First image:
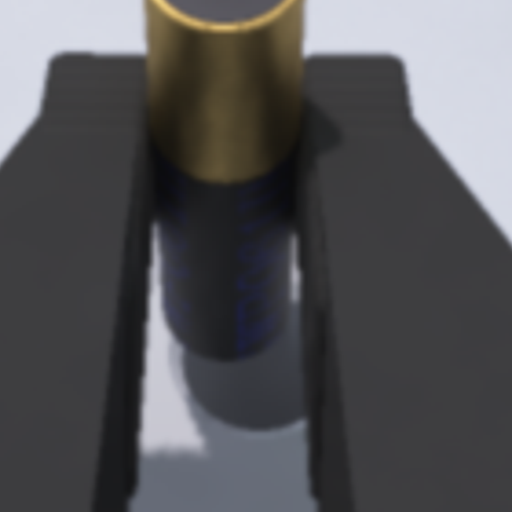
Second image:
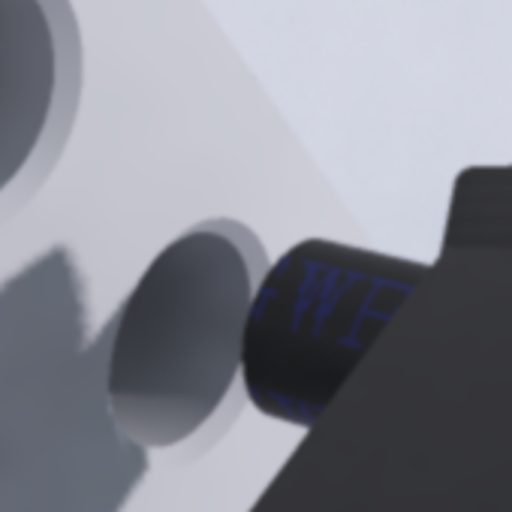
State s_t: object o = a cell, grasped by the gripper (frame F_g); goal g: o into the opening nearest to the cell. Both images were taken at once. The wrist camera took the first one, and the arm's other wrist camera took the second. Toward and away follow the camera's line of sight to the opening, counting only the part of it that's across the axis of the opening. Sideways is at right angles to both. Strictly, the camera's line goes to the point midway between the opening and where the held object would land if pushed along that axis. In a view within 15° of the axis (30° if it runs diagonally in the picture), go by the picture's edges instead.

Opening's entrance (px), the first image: (259, 354)
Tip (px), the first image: (226, 306)
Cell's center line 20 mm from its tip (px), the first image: (225, 171)
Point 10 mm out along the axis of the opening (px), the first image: (261, 294)
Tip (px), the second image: (294, 325)
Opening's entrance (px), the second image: (197, 342)
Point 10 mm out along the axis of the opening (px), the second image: (328, 379)
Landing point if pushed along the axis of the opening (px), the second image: (196, 298)
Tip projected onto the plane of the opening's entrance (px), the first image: (225, 351)

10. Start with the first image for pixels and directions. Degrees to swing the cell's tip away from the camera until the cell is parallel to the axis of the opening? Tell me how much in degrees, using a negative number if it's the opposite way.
-0.8

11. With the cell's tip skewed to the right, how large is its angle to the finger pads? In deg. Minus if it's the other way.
+0.4

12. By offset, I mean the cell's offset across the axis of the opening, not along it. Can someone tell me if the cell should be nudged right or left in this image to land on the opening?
It should be nudged right.

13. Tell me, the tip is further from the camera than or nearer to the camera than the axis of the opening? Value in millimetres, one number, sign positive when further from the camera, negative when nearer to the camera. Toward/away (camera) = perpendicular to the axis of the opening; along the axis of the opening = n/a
0

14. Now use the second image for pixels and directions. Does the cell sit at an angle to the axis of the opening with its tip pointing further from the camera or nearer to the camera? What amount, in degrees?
0.9° further

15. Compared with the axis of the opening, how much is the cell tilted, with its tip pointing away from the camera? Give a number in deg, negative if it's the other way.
+0.9
